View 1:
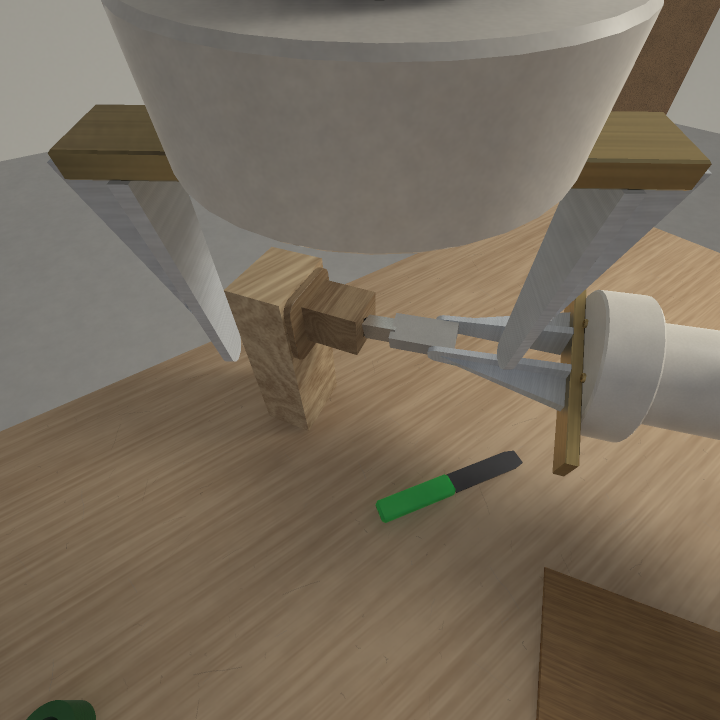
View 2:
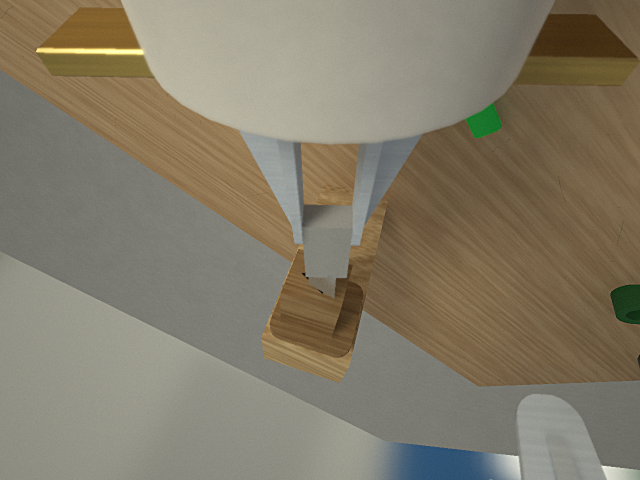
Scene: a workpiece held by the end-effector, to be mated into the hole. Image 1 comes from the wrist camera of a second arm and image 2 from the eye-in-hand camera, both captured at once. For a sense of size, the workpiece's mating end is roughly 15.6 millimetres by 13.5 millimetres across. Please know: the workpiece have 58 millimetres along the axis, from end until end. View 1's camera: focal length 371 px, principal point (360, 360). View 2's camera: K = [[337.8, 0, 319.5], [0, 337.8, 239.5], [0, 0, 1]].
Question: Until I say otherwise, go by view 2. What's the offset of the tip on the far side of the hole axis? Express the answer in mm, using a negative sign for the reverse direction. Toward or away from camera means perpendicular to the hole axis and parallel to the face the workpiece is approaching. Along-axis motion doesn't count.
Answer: -3.7
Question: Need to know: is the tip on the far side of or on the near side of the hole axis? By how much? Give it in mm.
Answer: near side, 3.7 mm
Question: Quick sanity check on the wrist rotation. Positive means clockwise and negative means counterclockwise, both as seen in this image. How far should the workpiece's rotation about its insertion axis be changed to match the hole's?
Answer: 14°
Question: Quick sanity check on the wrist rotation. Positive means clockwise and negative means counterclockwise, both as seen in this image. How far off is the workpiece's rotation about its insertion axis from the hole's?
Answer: -14°
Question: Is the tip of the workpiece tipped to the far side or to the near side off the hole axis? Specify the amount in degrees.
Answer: far side, 3°
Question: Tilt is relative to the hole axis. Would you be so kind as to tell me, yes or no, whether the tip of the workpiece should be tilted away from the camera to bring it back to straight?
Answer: No
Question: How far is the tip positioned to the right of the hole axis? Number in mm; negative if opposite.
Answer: 4.7
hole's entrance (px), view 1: (366, 323)
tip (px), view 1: (365, 325)
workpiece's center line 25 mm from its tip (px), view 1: (403, 332)
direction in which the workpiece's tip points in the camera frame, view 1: [-0.94, -0.19, 0.28]
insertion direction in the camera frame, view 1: [-0.91, -0.28, 0.29]
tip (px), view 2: (325, 284)
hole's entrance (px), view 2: (318, 278)
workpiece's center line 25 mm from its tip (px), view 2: (326, 260)
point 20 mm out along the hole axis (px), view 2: (322, 258)
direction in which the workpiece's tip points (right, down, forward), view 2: [0.00, 0.57, 0.82]
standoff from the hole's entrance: 1.5 mm
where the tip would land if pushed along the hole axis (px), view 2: (325, 286)
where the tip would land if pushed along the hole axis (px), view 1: (363, 324)
